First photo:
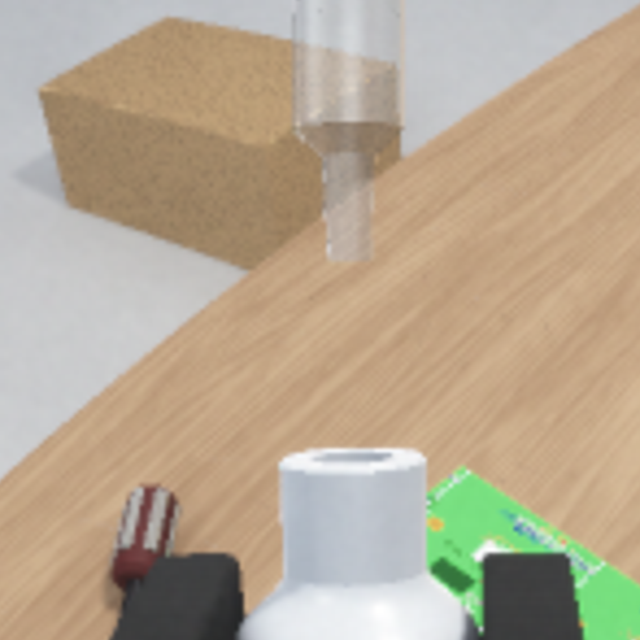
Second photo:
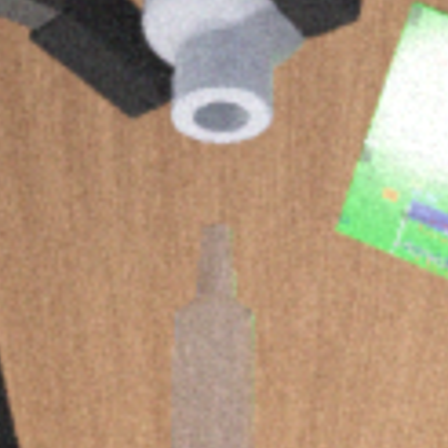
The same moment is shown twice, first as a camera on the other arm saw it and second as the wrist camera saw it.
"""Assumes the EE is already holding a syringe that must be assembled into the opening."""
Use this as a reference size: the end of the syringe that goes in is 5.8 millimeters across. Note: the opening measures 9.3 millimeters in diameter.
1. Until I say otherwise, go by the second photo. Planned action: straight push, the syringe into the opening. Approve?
Yes. It's lined up and straight, so guide it straight in.
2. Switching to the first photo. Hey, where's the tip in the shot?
(349, 261)
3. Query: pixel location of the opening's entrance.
(352, 457)
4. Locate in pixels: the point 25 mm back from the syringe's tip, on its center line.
(349, 37)
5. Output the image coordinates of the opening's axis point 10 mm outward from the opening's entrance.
(351, 366)
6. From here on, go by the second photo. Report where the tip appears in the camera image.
(217, 230)
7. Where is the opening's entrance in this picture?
(221, 117)
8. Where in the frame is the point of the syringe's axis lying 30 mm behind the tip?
(213, 415)
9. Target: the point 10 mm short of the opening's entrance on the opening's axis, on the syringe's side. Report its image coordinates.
(219, 168)
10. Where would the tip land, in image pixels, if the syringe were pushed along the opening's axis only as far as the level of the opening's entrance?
(221, 117)
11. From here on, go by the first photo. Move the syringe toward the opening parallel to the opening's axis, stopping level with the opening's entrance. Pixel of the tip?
(352, 457)
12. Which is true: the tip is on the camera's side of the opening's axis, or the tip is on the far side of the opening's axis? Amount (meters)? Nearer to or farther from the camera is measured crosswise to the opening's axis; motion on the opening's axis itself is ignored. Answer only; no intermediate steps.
0.0000 m
